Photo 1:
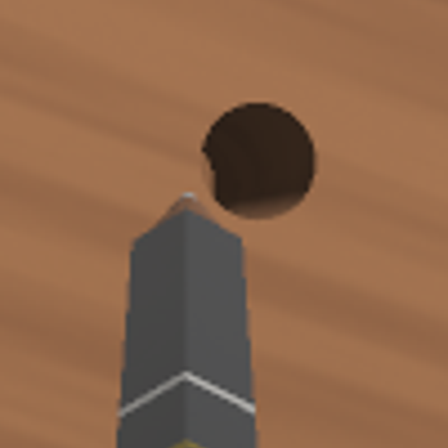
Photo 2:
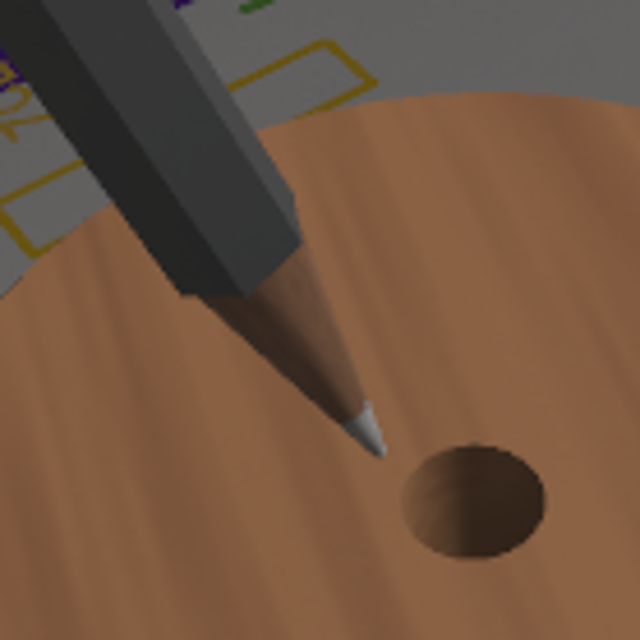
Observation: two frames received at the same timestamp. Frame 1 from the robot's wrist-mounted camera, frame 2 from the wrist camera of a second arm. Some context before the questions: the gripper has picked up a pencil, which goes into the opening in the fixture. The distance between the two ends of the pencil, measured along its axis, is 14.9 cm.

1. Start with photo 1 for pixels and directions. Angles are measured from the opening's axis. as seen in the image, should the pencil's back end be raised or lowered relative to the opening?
it should be raised.

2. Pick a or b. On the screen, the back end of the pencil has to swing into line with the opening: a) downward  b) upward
b

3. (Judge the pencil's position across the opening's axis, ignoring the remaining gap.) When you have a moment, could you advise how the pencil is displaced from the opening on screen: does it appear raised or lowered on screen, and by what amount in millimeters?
Lowered, 3 mm

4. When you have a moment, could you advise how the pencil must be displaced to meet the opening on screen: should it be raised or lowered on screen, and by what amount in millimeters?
Raised, 3 mm

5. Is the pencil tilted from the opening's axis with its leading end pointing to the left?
no

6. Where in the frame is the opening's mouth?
(258,161)

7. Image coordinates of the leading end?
(188,197)

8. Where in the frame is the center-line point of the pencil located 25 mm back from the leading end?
(188,276)

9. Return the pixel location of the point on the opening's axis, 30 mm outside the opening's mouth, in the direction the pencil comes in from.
(344,141)

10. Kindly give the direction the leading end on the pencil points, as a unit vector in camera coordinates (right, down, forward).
[0.00, -0.24, 0.97]

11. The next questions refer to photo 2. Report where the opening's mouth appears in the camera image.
(473,501)

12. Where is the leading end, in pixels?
(380,453)

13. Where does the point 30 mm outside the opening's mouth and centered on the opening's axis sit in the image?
(460,193)

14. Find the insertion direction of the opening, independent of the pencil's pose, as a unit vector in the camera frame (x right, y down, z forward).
[0.02, 0.69, 0.73]

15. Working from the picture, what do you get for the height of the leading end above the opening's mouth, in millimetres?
2

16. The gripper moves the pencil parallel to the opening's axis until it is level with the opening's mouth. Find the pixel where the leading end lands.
(381,467)

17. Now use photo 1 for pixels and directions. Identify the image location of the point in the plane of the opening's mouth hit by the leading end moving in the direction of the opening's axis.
(184,197)

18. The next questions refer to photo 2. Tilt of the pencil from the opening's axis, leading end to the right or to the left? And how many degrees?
20° right

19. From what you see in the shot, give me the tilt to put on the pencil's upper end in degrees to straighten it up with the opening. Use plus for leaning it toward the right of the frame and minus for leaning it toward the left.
20°
